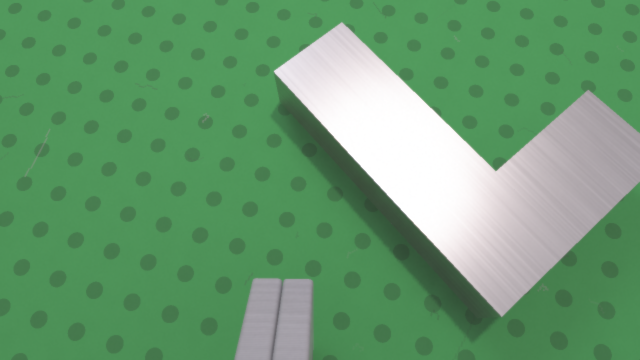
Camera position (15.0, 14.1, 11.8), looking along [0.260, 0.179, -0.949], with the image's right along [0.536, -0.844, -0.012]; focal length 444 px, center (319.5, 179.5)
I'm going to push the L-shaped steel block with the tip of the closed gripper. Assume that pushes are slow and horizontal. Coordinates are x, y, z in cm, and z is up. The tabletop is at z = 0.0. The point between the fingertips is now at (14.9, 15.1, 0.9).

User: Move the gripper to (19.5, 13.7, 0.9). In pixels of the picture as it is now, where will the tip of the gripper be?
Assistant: (431, 182)

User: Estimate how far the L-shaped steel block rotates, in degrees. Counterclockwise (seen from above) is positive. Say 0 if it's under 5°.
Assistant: 0

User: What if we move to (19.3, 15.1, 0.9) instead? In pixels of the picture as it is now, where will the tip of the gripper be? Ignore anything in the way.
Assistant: (379, 160)
